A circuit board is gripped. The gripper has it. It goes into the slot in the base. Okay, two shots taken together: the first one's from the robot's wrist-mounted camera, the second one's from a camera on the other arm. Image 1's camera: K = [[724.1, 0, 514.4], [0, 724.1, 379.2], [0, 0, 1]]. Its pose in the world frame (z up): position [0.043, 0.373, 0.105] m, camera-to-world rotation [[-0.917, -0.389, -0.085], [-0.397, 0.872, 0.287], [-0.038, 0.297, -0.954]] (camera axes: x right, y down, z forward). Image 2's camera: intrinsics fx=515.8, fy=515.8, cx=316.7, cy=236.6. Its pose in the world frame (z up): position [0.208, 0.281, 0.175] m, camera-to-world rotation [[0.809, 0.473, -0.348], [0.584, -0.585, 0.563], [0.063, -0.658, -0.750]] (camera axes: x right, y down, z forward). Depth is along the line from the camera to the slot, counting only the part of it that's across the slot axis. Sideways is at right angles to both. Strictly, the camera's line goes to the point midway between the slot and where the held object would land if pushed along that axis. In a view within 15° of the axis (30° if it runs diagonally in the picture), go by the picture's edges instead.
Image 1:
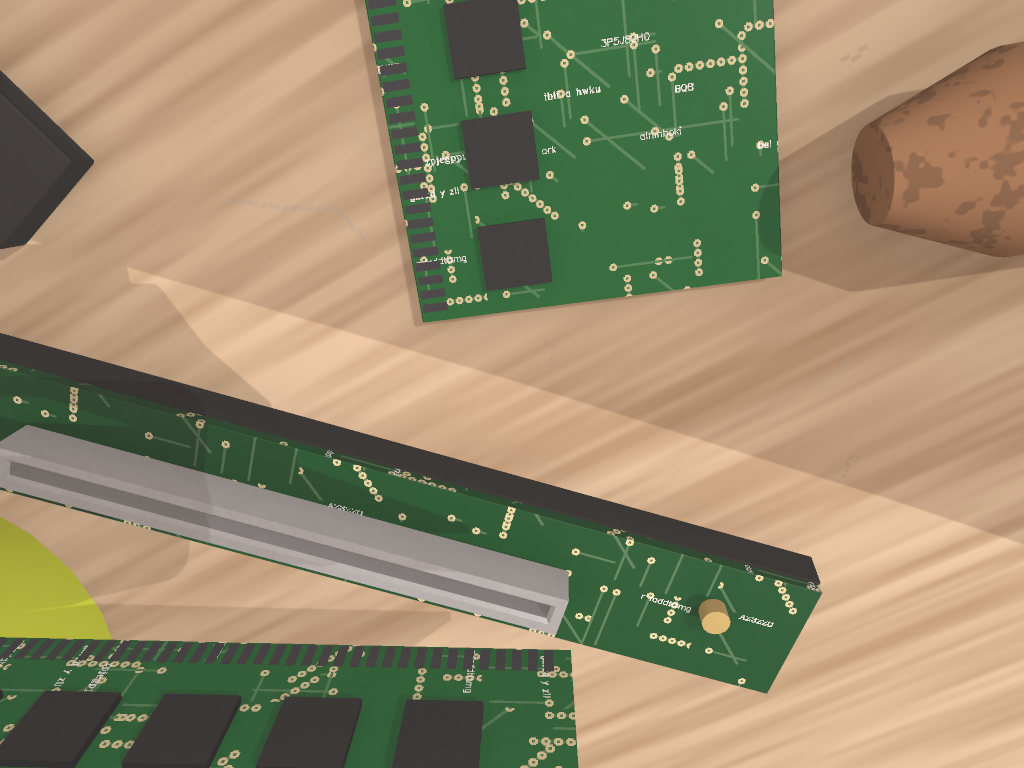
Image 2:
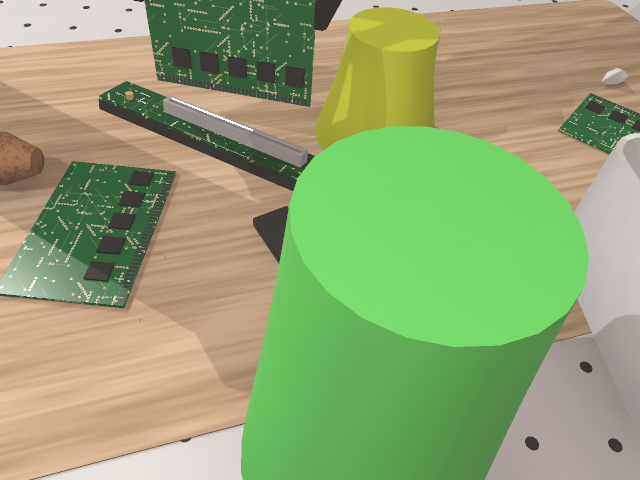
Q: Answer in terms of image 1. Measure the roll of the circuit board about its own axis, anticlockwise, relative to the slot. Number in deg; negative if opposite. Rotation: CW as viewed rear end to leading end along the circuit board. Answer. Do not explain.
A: 15
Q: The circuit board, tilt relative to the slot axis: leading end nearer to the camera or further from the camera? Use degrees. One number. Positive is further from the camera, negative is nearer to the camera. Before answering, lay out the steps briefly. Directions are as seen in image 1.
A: If it were straight, the circuit board would be seen about 47° from end-on
It's seen about 45° from end-on
Its rear end leans 47 - 45 = 2° nearer to the camera, so its leading end points further from the camera
=> 2
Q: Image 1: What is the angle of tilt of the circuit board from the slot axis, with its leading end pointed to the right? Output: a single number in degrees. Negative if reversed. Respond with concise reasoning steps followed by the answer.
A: Leading end at (264, 647)
10 mm back along its center line: (234, 707)
If it were straight, that would be at (231, 708)
The difference has a component of 1.6 px to the right
At about 8.7 px/mm, that's 1.6 / 8.7 = 0.2 mm
Its rear end leans asin(0.2 / 10) = 1° that way, so its leading end points to the left
=> -1
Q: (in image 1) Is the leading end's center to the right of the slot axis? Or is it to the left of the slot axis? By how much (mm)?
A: 4.8 mm right
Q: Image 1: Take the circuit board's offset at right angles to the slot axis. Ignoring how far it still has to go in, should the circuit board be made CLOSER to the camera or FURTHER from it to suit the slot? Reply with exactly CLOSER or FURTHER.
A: CLOSER
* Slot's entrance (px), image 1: (282, 543)
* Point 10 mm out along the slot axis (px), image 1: (255, 587)
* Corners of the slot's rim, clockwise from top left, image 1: (15, 464), (543, 606), (539, 618), (14, 478)
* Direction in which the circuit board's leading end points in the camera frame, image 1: [0.03, -0.35, 0.93]
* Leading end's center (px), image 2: (233, 92)
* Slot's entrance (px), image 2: (232, 124)
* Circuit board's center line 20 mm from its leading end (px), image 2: (230, 54)
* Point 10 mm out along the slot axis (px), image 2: (232, 106)
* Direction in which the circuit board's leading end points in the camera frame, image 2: [-0.06, 0.70, 0.71]
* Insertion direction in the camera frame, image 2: [-0.10, 0.71, 0.70]
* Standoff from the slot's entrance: 13.8 mm
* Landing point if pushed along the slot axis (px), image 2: (233, 117)
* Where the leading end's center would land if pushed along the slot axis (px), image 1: (300, 579)
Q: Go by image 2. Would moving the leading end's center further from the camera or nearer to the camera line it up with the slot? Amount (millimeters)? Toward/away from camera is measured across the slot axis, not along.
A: 6.5 mm nearer
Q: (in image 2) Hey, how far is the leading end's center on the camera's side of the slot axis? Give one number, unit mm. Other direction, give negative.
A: -6.5
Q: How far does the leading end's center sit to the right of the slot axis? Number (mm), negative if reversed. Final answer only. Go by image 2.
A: 0.3
